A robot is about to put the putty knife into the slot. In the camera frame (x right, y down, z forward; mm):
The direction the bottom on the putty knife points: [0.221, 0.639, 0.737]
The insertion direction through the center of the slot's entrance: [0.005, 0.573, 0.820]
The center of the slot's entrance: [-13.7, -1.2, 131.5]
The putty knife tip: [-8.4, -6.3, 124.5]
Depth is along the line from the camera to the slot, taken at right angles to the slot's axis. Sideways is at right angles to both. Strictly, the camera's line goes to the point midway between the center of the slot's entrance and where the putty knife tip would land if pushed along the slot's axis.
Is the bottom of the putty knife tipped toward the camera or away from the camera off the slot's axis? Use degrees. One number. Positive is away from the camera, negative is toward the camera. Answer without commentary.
-8

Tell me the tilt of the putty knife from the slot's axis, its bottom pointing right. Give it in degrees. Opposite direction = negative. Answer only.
+11

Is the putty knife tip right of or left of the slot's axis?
Right
